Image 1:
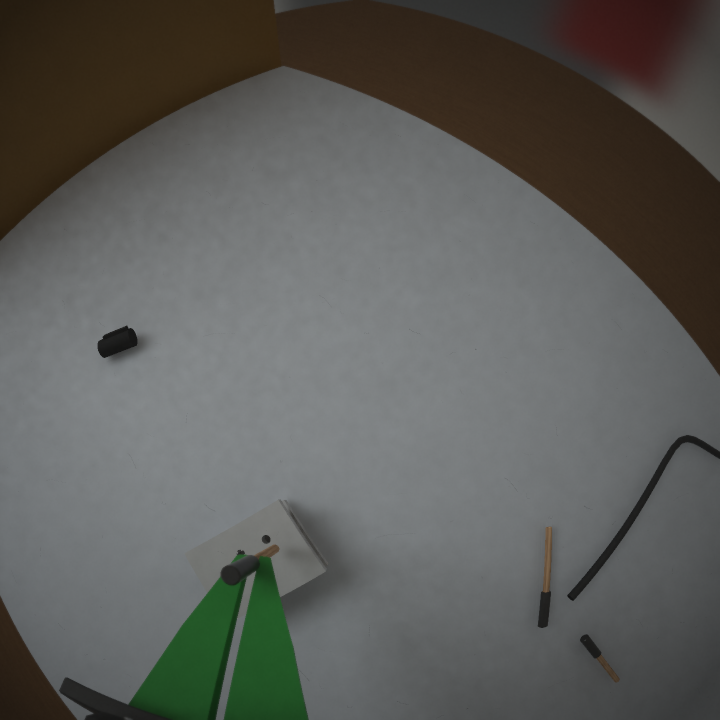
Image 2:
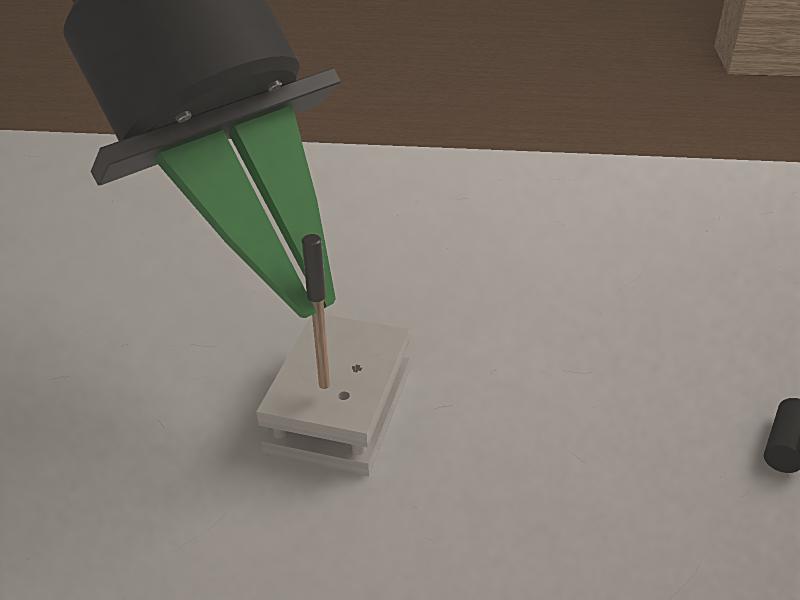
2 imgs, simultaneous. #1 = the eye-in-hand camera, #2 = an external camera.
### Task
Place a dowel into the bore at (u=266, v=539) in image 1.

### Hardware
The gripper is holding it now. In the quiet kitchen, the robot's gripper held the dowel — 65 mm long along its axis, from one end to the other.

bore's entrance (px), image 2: (343, 395)
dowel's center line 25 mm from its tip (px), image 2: (320, 333)
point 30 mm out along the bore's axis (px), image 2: (339, 335)
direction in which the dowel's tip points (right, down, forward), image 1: [0.02, 0.38, 0.93]
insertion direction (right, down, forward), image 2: [0.02, 0.79, 0.62]
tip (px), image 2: (324, 385)
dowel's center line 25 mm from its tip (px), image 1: (262, 556)
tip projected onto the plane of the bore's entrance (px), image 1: (277, 547)
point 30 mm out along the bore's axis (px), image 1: (249, 546)
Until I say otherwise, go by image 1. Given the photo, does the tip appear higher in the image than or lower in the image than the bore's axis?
lower
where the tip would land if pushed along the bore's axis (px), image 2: (325, 398)
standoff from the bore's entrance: 6.5 mm
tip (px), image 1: (275, 548)
